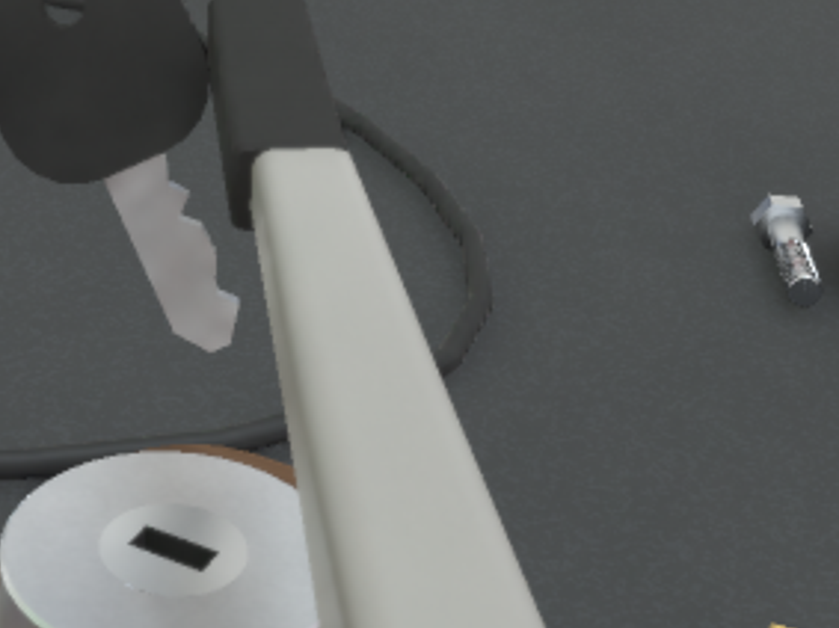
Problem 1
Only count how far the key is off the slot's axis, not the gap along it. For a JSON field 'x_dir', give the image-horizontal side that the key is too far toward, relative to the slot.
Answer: right

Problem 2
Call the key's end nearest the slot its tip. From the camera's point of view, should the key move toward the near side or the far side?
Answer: Toward the near side.

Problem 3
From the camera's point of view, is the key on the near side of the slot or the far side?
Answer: The far side.

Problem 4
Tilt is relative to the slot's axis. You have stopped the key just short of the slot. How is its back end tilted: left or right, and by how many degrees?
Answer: Left, 28°

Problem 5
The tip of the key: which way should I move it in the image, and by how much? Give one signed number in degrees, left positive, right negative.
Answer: 28°

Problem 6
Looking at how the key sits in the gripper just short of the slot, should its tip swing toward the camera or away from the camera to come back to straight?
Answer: Its tip should swing 15° away from the camera.

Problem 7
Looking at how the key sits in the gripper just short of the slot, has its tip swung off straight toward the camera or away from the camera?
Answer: Its tip has swung 15° toward the camera.

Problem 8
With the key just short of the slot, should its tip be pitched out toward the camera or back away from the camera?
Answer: Back away from the camera
